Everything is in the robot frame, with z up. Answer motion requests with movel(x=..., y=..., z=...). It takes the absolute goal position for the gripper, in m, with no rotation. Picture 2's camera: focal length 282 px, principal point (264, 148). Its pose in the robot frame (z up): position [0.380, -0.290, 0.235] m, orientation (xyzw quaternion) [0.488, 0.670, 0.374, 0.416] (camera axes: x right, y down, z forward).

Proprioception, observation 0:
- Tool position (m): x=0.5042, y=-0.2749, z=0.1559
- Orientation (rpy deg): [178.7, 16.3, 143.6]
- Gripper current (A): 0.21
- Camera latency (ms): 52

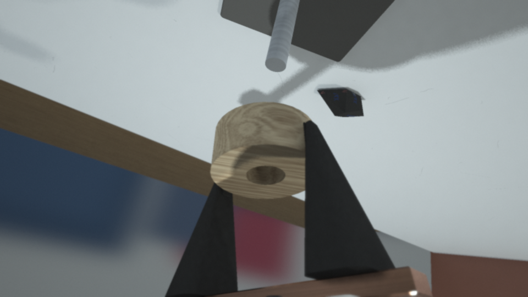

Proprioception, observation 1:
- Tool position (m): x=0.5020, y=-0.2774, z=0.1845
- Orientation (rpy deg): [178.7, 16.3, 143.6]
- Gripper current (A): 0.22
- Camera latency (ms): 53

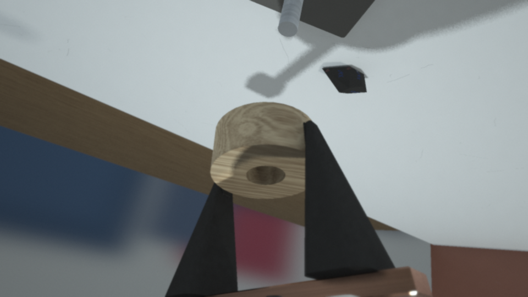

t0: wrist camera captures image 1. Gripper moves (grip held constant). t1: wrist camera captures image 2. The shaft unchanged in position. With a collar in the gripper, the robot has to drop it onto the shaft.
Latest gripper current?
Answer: 0.22 A

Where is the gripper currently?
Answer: x=0.5020, y=-0.2774, z=0.1845

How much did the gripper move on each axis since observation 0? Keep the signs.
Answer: x=-0.0022, y=-0.0025, z=0.0286

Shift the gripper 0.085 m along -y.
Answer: movel(x=0.5020, y=-0.3624, z=0.1845)
